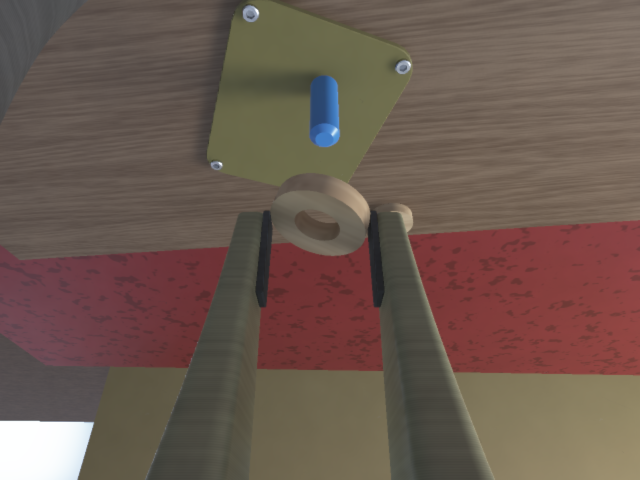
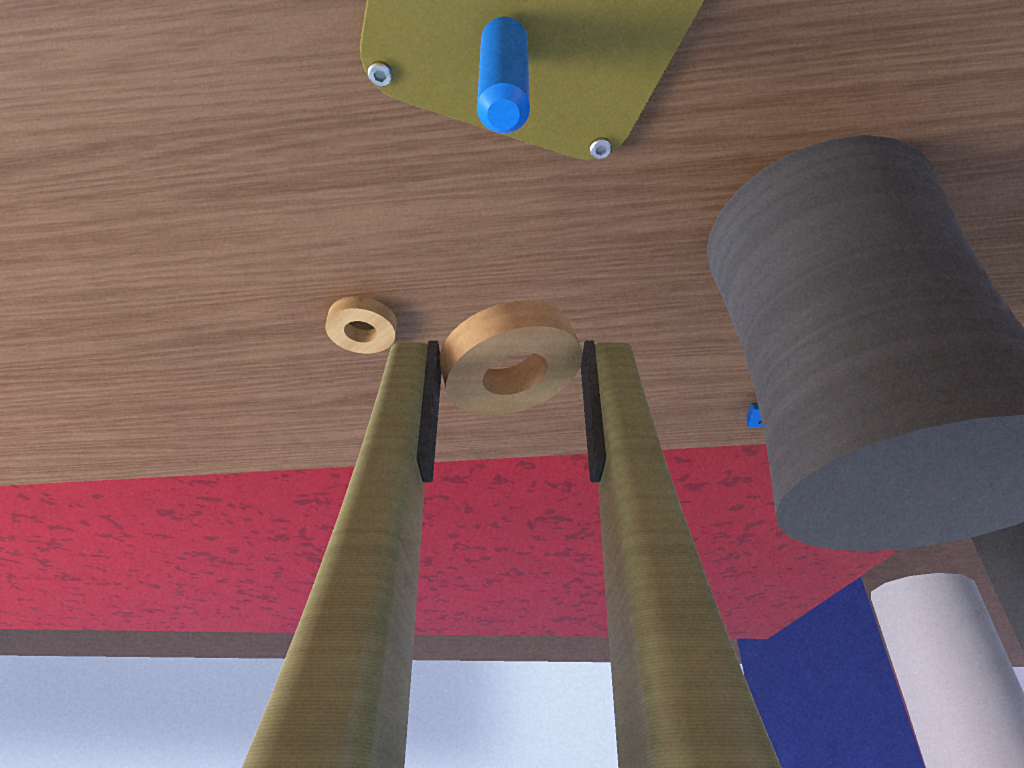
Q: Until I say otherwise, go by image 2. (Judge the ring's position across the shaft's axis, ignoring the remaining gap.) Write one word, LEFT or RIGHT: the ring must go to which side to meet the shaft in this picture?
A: LEFT

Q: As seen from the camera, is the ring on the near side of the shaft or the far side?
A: far

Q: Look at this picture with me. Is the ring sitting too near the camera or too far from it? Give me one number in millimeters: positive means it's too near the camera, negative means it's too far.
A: -17 mm

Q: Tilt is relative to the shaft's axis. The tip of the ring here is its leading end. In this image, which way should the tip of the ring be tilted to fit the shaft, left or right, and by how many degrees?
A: Right, 16 degrees

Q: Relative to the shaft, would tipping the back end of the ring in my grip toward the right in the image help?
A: No
